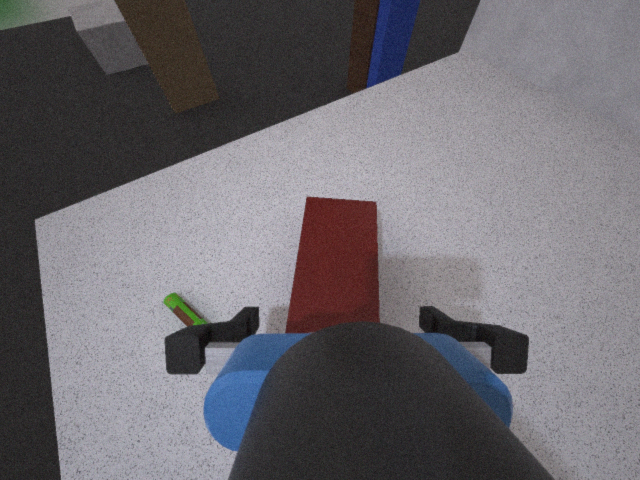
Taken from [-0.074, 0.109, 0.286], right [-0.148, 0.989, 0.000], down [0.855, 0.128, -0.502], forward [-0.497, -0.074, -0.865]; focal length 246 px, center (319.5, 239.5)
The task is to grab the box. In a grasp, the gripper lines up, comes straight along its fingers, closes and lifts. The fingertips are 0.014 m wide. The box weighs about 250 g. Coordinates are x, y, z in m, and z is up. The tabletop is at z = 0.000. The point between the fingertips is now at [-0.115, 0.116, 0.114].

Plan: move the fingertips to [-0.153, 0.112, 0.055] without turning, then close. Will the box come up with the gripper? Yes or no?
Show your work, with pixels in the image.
Open fingertips: [278, 290] and [391, 290]
Their height above the table: 0.055 m
Way in: clear.
The fingers overlap it by 0.022 m from their tips.
Width at the pads: 0.081 m
Once gripped, the pads press on it about 5° from head-on.
Weight: about 250 g
Center of mass: [334, 285]
The pads can hold that.
Answer: Yes

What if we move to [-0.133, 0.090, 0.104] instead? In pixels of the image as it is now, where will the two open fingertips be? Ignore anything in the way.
[236, 291] and [378, 291]

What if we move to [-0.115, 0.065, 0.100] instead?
[196, 310] and [342, 310]
